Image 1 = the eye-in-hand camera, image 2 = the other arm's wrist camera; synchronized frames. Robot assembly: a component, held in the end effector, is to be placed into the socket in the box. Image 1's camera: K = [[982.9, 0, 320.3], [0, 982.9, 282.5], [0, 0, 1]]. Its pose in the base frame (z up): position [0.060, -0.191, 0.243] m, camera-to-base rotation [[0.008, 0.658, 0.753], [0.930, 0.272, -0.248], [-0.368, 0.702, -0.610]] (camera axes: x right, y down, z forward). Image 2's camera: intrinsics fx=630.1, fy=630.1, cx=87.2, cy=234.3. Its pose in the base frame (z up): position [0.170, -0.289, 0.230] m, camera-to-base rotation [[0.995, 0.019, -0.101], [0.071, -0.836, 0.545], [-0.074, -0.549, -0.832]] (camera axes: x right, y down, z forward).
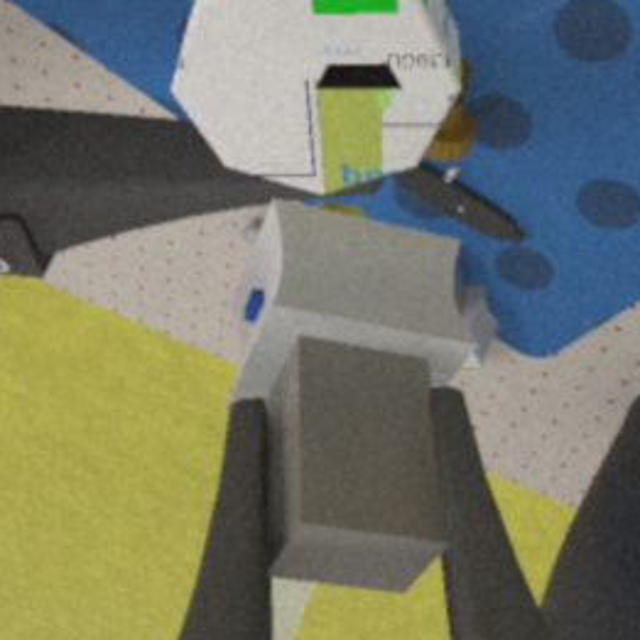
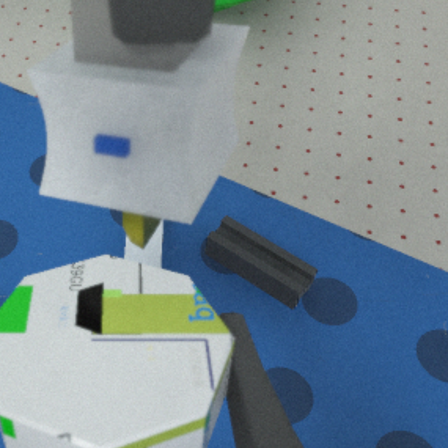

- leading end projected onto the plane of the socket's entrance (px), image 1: x=344, y=126
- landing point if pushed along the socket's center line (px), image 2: x=143, y=317
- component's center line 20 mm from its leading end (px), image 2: x=145, y=126
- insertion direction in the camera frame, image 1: [0.06, -0.75, 0.66]
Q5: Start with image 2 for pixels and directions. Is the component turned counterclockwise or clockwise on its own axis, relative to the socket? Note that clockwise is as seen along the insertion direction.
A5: clockwise
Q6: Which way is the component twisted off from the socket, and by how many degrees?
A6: Clockwise, 21.7°
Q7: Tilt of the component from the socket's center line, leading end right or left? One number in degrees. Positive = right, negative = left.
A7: -0.2
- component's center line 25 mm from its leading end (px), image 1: x=344, y=335
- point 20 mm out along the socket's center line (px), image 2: x=84, y=226
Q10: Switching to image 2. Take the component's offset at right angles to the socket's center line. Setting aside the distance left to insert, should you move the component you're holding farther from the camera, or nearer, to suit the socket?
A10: Farther
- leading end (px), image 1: x=338, y=210
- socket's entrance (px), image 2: x=89, y=307
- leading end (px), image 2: x=144, y=234
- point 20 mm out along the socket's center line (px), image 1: x=354, y=158
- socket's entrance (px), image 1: x=358, y=76
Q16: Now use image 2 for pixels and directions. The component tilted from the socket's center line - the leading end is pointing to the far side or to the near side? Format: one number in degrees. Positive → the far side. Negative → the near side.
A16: -4.6
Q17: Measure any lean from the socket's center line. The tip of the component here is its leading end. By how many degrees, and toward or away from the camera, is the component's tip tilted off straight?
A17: 4.6 degrees, toward the camera.
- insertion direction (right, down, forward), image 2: [0.05, 0.78, 0.62]
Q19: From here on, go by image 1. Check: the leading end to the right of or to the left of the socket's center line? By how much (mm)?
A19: left, 1.9 mm
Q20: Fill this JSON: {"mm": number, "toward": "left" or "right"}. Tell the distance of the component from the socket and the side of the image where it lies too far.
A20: {"mm": 1.9, "toward": "left"}
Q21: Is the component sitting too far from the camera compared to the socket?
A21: Yes
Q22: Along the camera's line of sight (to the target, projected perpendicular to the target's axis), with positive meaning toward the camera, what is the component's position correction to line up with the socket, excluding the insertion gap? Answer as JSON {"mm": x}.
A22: {"mm": 10.7}
